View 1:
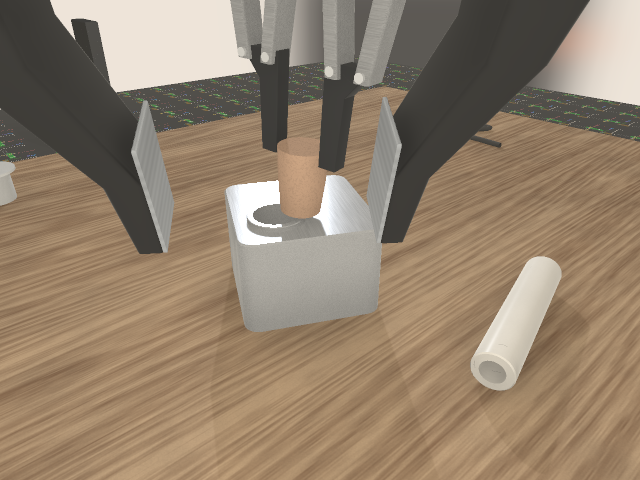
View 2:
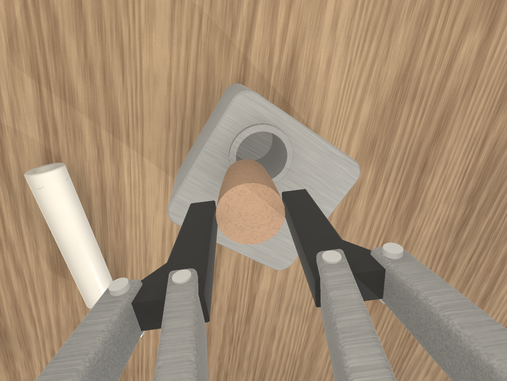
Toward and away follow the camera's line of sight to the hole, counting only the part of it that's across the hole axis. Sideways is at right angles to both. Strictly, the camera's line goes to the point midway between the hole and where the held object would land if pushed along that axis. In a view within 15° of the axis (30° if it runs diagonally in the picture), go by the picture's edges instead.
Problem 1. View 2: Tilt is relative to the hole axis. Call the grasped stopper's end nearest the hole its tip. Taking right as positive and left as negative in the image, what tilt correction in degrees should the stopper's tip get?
-4°

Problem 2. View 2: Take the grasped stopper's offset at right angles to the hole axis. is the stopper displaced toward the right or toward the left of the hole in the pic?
toward the left

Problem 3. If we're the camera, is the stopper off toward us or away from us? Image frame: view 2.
away from us

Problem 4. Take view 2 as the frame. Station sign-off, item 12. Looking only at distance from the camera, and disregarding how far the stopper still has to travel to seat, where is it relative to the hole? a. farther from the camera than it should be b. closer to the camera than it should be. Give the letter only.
a

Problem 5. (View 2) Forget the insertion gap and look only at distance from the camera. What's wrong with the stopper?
Too far from the camera.
